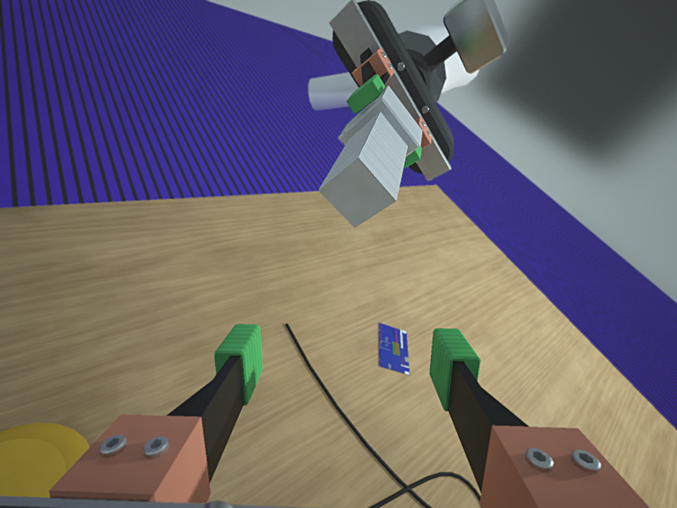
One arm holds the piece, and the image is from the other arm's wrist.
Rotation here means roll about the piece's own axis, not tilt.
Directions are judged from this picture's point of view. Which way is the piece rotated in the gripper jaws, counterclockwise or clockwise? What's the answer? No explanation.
Counterclockwise
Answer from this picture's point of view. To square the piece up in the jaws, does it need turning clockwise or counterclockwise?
Clockwise
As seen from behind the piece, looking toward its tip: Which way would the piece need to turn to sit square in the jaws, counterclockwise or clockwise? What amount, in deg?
6° counterclockwise
